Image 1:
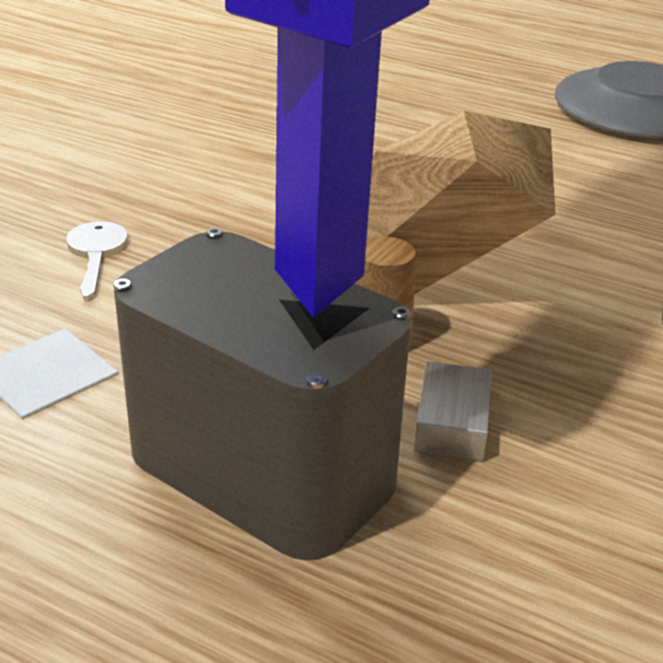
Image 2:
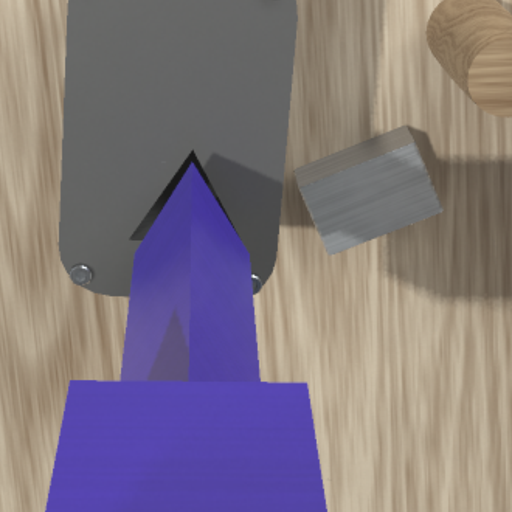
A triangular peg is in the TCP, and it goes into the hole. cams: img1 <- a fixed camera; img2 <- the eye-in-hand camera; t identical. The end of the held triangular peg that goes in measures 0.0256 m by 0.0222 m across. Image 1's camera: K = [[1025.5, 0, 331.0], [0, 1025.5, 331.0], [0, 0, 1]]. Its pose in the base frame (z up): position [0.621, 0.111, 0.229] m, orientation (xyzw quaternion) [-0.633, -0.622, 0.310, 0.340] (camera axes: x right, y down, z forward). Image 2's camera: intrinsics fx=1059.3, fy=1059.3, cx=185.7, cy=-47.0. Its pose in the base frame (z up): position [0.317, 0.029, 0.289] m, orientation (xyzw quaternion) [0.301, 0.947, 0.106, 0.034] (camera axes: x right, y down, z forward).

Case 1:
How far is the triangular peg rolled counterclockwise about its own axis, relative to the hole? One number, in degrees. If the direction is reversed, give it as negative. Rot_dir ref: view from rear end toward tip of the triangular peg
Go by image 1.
3
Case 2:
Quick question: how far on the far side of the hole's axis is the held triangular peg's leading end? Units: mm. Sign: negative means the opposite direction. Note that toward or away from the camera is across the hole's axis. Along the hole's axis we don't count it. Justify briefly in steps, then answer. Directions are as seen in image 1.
Image 1: tip at (317, 290), hole at (321, 318)
Image 2: tip at (192, 220), hole at (188, 212)
Let g be the gap along the axis, d the offset away from image 1's camera, and s the offset to the right in image 1
s ≈ -1.3 mm
In image 1 it looks 7.8 mm out along the axis: 0.82 g + 0.57 d = 7.8
In image 2 it looks 0.8 mm across the axis (right is positive): 0.84 d + 0.54 s = 0.8
Solving: g = 8.3 mm, d = 1.8 mm
Final answer: 1.8
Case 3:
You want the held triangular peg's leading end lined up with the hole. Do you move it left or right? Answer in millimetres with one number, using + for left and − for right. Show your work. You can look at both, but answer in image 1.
Tip at (317, 290), hole at (321, 318)
Gap along the axis ≈ 8.2 mm
Pushed straight in, it lands at (316, 314)
Its miss has a component of 4.5 px left
Scale that way ≈ 3.52 px/mm
Offset = 4.5 / 3.52 = 1.3 mm
Final answer: -1.3
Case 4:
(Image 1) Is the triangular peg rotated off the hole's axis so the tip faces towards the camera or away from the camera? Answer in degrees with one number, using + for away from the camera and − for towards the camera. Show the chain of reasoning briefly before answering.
If it were straight, the triangular peg would be seen about 57° from end-on
It's seen about 56° from end-on
Its rear end leans 57 - 56 = 1° towards the camera, so its tip points away from the camera
Final answer: 1
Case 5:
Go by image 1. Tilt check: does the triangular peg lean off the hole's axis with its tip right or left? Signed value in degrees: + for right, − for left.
-1
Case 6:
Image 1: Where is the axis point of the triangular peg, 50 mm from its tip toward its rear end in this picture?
(324, 125)
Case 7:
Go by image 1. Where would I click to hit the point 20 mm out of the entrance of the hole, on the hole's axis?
(322, 257)
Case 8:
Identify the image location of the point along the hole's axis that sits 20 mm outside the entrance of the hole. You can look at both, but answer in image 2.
(188, 255)
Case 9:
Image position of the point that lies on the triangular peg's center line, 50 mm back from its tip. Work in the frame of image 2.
(190, 358)
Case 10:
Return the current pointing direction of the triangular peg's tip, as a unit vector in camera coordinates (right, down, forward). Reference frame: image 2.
[0.01, -0.24, 0.97]
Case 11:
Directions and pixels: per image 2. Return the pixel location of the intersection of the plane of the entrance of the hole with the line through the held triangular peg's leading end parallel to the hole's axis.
(191, 204)
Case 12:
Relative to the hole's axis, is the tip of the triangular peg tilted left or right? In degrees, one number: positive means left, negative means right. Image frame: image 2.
-1
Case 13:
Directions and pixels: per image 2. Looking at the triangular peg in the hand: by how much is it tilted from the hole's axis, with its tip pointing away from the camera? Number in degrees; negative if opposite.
-1
